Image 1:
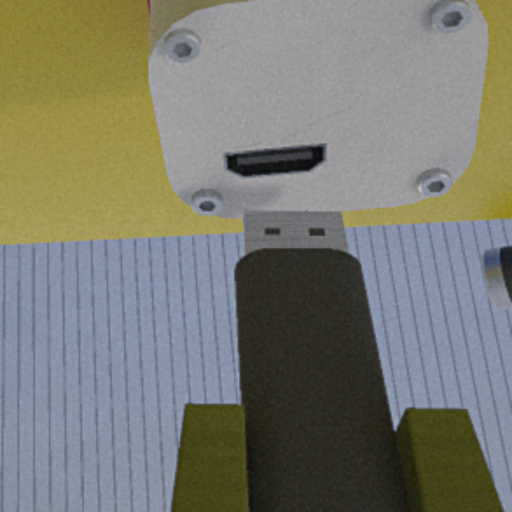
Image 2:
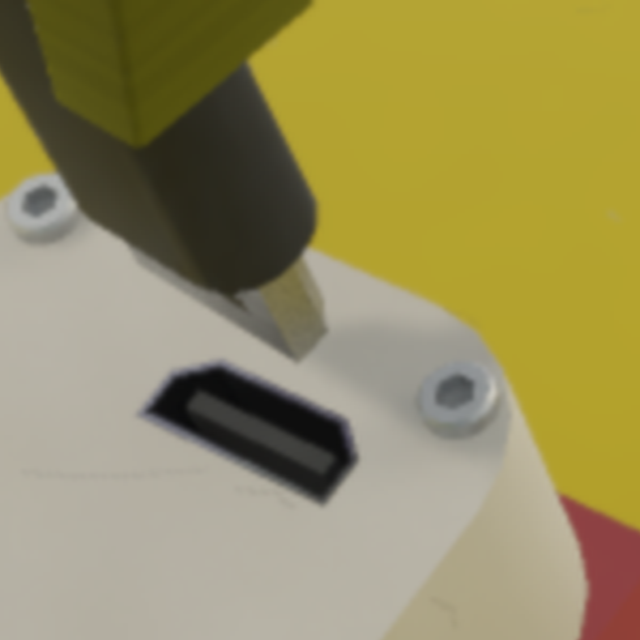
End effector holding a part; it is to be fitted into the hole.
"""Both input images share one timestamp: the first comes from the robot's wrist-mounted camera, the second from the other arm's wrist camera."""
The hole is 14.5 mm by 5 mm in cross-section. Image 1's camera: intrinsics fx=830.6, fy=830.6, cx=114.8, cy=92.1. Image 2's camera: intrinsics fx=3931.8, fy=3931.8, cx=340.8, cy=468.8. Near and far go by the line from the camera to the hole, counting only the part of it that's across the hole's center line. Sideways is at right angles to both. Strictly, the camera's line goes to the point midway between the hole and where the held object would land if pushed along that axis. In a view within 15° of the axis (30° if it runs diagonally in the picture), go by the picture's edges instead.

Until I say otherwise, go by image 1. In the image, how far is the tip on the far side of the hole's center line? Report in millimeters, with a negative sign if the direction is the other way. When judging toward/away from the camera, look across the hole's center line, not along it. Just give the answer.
4.3

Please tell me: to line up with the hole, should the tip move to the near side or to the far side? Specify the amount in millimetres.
4.3 mm to the near side

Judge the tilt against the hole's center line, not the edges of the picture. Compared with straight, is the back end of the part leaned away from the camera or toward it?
Toward the camera

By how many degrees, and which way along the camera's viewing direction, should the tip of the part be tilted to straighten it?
2° toward the camera

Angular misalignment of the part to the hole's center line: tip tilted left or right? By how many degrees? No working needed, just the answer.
1° right

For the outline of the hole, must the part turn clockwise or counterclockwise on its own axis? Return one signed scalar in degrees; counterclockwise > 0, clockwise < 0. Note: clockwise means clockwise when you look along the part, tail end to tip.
6

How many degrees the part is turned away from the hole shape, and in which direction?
6° clockwise
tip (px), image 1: (291, 220)
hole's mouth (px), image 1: (275, 162)
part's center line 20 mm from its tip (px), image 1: (305, 335)
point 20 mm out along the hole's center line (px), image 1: (290, 267)
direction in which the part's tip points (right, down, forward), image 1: [0.07, -0.62, 0.78]
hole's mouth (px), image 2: (256, 424)
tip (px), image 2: (242, 289)
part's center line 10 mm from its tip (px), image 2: (191, 194)
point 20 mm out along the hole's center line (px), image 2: (153, 230)
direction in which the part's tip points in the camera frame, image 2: [0.28, 0.52, 0.81]
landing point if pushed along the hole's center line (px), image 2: (281, 365)
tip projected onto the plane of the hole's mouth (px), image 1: (285, 180)

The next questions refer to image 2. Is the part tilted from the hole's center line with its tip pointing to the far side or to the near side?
far side
